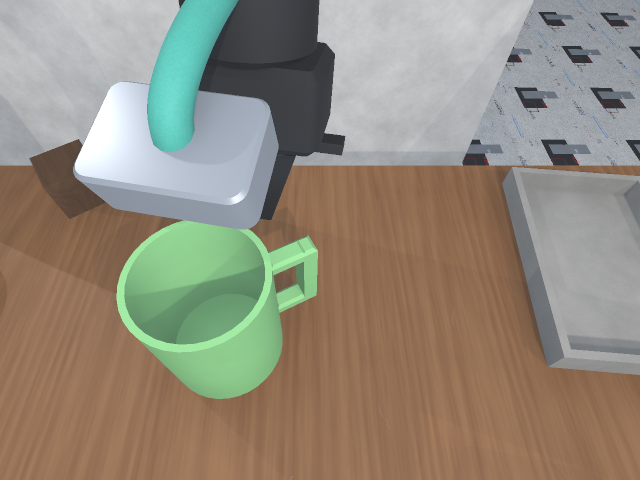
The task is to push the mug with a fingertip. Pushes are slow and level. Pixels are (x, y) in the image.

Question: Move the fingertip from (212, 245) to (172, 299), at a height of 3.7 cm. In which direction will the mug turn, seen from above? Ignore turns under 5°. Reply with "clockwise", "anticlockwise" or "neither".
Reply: anticlockwise
